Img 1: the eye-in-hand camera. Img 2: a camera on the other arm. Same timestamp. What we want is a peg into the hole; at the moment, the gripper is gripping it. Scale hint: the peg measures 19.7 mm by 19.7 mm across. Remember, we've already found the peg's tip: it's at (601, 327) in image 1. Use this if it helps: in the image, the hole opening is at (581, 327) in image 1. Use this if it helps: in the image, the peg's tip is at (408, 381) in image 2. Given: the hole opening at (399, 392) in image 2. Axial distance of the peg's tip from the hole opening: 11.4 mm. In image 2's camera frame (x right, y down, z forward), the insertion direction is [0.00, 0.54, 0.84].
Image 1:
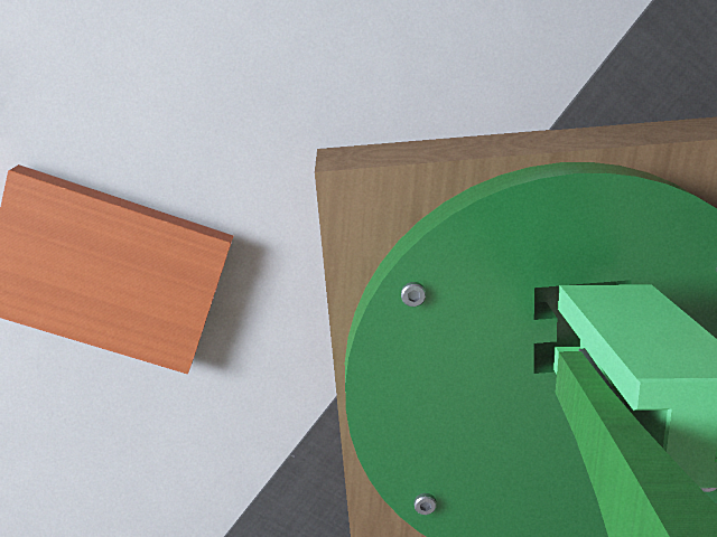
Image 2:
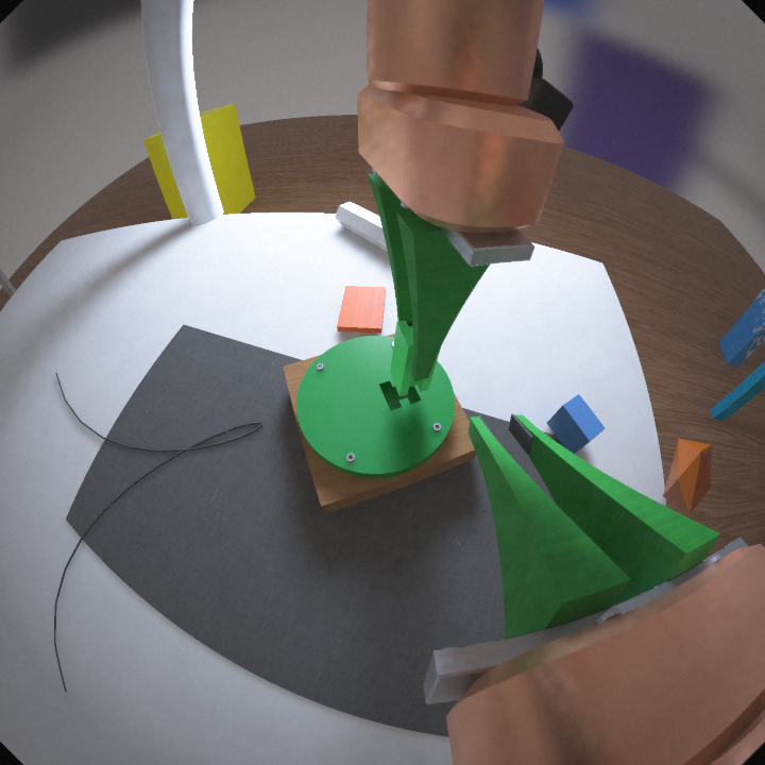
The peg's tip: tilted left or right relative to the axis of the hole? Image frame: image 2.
Left
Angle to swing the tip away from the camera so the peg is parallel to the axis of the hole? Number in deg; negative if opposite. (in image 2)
3
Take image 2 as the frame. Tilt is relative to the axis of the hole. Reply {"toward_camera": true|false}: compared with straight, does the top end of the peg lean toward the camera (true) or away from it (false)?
{"toward_camera": false}
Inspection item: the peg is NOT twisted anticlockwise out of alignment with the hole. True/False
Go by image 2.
True
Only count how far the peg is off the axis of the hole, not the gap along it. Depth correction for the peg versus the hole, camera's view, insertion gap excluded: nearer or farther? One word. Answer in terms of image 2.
nearer
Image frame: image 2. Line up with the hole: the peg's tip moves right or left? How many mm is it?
Left, 5.2 mm
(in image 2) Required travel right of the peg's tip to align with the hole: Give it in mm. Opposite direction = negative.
-5.2
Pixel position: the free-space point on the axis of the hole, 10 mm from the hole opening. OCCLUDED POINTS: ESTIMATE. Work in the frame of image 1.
(594, 346)
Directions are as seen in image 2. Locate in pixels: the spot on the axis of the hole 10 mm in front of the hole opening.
(400, 384)
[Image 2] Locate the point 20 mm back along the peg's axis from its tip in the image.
(412, 362)
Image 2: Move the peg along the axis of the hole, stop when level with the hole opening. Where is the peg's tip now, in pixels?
(407, 390)
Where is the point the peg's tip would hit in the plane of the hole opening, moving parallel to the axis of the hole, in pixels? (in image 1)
(585, 306)
